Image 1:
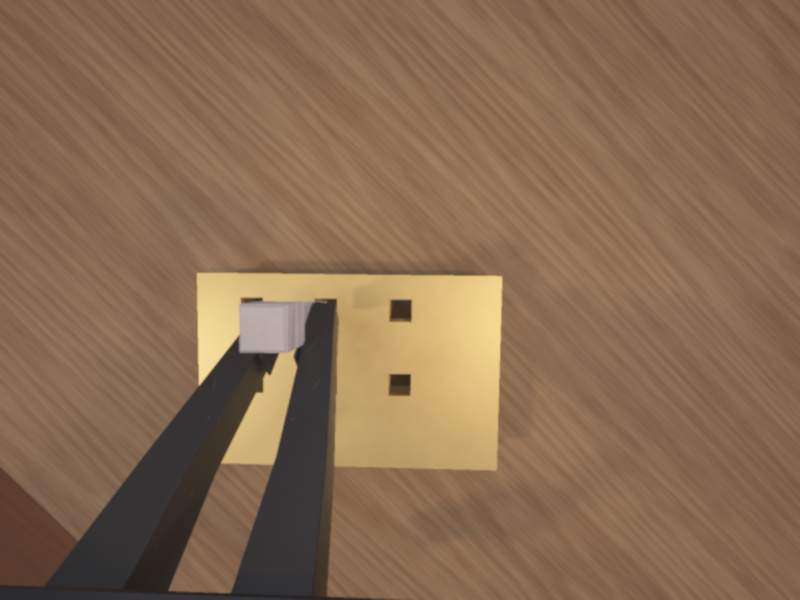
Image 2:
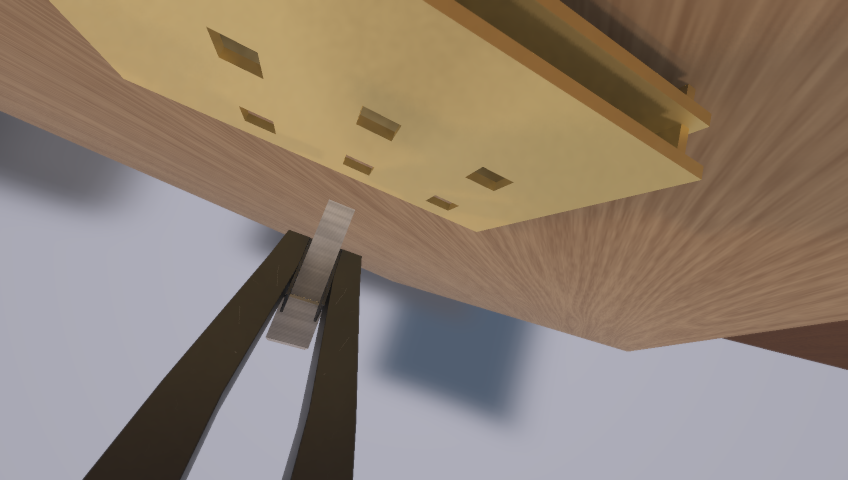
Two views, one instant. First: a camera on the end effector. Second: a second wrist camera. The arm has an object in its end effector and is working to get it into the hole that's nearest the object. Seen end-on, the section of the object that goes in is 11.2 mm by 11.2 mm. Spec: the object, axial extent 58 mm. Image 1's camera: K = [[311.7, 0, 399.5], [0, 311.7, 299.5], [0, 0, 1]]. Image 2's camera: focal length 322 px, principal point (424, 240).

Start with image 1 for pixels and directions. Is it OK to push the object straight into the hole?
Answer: Yes. It's lined up and straight, so push it straight in.
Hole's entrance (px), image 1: (325, 309)
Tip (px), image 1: (315, 312)
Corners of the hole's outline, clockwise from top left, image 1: (314, 298), (337, 298), (336, 321), (314, 320)
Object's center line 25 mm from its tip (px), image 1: (298, 317)
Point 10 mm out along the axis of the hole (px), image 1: (320, 311)
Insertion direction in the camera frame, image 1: [0.02, -0.05, 1.00]
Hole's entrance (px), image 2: (358, 165)
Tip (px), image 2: (340, 207)
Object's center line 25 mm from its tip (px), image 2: (319, 261)
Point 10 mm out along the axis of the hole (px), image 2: (350, 185)
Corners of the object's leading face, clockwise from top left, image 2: (329, 199), (355, 209), (351, 214), (327, 204)
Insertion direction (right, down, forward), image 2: [0.31, -0.93, 0.20]
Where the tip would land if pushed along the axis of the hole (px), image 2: (357, 165)
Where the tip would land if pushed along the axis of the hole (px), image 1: (326, 309)
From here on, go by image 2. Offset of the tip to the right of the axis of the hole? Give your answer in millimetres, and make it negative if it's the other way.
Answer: -0.3
